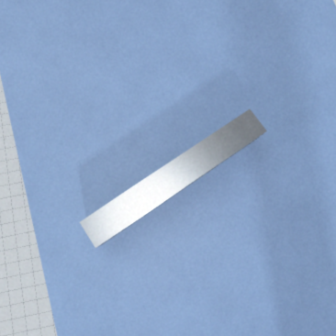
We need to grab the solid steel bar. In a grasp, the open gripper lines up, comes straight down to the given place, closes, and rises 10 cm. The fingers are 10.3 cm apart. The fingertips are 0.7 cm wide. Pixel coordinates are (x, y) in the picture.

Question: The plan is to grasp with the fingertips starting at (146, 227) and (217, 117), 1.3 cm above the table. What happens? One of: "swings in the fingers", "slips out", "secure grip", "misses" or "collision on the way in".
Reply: swings in the fingers
